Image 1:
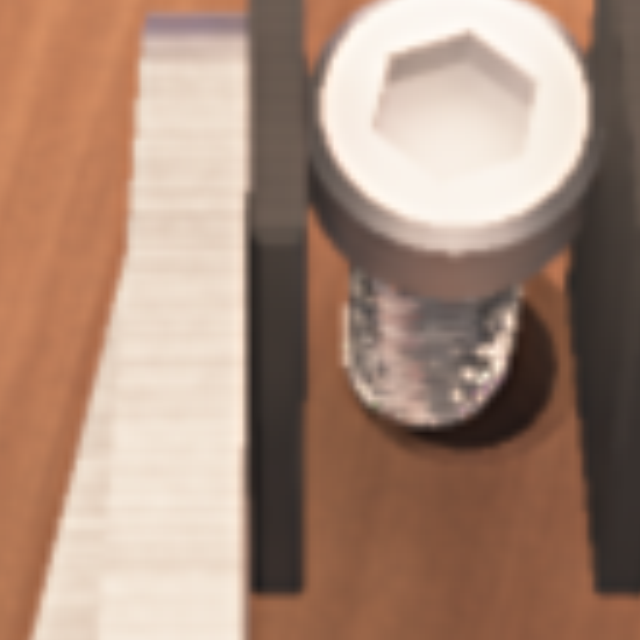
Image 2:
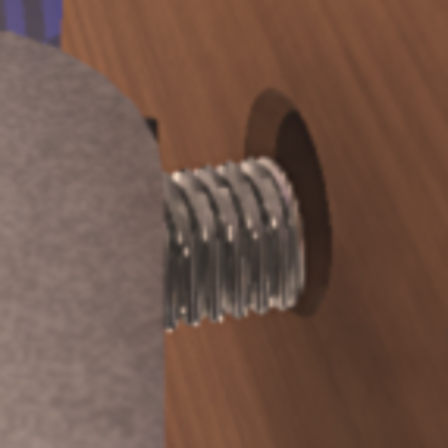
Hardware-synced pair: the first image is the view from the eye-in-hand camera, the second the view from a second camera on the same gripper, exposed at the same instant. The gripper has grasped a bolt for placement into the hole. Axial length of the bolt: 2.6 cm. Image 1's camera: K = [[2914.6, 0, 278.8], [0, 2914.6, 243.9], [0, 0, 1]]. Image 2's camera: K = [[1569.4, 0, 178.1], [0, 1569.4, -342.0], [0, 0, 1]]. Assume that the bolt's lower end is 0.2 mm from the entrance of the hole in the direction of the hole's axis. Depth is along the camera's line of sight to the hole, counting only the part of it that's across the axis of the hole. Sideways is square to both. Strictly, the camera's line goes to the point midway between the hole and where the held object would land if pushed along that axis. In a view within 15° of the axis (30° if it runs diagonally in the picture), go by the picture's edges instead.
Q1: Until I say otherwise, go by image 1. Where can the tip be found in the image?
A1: [426, 353]
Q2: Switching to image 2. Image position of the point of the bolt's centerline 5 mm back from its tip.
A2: [192, 245]
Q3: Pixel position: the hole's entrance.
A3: [285, 200]
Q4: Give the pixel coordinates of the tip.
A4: [279, 231]
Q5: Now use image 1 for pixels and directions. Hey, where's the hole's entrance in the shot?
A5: [466, 353]
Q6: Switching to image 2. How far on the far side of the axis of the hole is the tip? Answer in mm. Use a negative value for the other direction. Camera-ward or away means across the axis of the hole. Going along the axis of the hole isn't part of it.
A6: +1.3
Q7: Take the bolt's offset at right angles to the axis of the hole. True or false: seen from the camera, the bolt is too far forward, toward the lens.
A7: False
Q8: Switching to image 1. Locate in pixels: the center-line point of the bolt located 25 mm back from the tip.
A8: [453, 117]
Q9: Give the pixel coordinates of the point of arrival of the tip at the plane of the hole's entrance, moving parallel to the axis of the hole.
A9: [425, 354]
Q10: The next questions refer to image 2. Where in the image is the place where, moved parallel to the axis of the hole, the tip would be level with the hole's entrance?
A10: [281, 230]
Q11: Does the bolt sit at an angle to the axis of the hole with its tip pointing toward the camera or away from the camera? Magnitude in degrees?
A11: 0 deg
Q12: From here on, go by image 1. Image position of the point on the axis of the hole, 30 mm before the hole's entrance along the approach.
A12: [510, 58]
